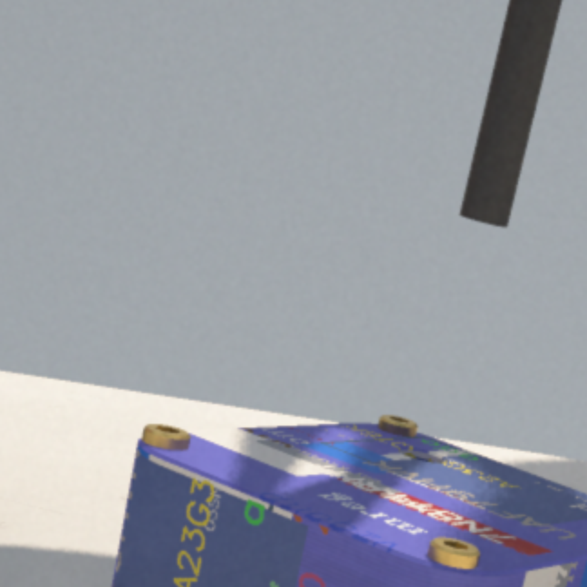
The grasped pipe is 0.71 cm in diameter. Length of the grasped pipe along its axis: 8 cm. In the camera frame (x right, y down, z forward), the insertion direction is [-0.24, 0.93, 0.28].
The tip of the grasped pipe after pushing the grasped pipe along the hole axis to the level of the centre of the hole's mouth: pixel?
(428, 460)
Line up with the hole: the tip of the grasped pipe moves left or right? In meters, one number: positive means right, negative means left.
-0.0011
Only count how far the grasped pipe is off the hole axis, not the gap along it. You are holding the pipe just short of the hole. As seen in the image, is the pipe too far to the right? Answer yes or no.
Yes
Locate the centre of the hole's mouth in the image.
(422, 454)
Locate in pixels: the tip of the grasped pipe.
(483, 221)
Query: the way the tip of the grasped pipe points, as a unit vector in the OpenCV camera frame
[-0.25, 0.92, 0.29]
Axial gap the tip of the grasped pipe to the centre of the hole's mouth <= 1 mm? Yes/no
no
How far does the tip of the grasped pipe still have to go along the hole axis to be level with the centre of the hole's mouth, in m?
0.0360 m
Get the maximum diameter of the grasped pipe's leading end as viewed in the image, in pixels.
49
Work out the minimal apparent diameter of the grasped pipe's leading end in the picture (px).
4
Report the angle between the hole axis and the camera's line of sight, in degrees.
78
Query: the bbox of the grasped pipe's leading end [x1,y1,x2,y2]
[459, 214, 507, 227]
